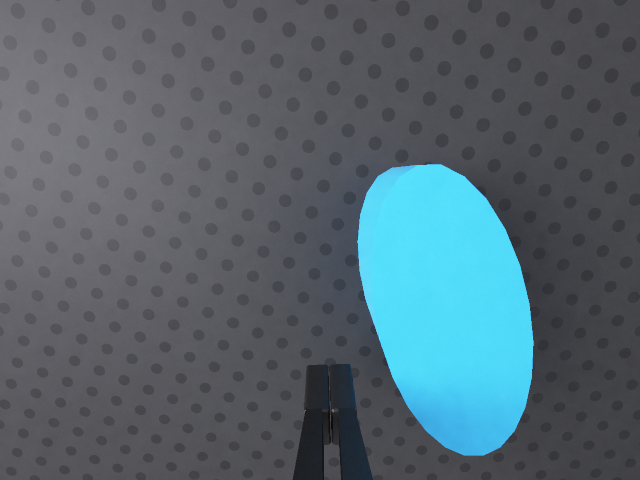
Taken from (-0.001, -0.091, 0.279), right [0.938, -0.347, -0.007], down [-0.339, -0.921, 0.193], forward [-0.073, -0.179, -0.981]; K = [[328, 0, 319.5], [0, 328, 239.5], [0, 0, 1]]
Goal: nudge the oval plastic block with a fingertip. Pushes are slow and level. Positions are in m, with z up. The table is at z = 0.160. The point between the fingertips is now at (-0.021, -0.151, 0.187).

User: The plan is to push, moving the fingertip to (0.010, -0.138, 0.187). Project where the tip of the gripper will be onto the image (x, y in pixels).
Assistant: (410, 311)

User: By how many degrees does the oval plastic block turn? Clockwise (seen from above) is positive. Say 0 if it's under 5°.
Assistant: 19
